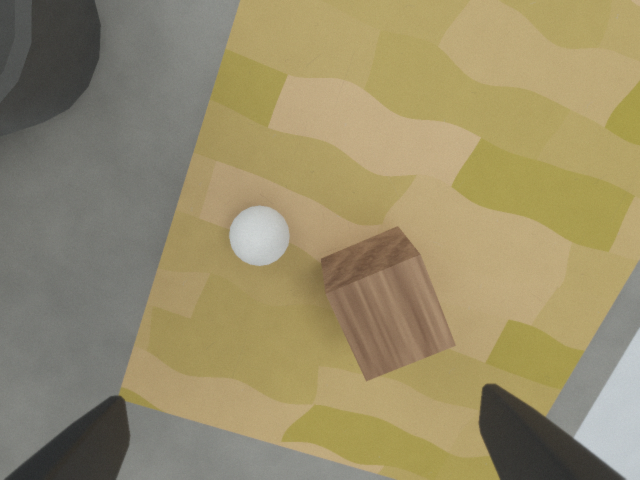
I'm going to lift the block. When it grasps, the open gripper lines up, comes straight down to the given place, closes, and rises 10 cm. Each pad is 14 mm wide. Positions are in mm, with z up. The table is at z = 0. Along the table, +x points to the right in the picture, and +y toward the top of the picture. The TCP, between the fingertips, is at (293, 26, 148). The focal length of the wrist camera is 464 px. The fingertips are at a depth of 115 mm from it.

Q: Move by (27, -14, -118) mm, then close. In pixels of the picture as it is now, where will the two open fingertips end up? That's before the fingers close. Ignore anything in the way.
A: (270, 286) and (443, 282)

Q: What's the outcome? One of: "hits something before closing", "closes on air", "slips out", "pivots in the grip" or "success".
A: success

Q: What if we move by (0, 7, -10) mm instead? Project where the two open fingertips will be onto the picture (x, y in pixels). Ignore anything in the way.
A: (138, 372) and (469, 362)

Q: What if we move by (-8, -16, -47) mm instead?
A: (158, 369) and (405, 362)

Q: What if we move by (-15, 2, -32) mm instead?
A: (114, 347) and (396, 339)
